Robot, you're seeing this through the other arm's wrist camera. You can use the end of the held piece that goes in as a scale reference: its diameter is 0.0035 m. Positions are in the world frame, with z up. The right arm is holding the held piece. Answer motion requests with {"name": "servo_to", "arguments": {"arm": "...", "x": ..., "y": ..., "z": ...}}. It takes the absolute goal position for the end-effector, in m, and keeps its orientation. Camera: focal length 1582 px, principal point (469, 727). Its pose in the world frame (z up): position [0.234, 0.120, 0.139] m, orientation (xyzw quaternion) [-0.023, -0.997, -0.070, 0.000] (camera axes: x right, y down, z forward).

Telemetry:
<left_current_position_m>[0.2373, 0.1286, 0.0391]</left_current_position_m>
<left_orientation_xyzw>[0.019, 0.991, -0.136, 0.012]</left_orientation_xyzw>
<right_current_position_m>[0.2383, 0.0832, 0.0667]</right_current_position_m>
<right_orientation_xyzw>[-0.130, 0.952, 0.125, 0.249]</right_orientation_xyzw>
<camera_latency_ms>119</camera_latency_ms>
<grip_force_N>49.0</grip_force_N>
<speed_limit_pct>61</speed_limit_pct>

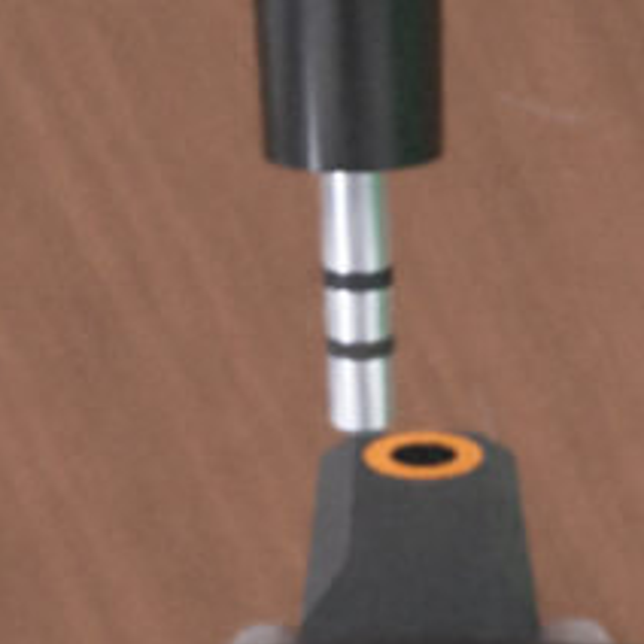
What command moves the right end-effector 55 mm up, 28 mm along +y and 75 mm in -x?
{"name": "servo_to", "arguments": {"arm": "right", "x": 0.1633, "y": 0.1112, "z": 0.1217}}
